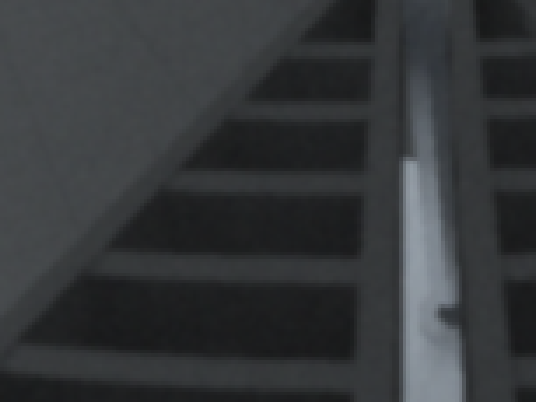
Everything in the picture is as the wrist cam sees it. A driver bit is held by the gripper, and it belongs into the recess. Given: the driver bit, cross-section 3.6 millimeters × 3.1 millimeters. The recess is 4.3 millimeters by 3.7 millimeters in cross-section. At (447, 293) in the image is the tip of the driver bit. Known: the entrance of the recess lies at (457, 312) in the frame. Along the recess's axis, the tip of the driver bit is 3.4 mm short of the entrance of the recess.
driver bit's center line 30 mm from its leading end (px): (424, 20)
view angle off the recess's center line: 43°
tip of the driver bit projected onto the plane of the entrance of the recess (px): (447, 318)
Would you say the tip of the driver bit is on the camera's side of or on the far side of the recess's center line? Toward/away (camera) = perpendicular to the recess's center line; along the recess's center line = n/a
camera's side
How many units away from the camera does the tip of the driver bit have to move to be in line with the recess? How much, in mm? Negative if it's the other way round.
+1
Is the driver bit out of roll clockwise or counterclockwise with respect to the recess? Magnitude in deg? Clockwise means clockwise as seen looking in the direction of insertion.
Unclear from this view: probably between 3° counterclockwise and 34° counterclockwise. A closer look or another angle would help.
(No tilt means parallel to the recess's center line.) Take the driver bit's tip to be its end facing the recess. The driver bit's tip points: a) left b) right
b
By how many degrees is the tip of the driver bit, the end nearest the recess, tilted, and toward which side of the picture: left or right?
3° to the right
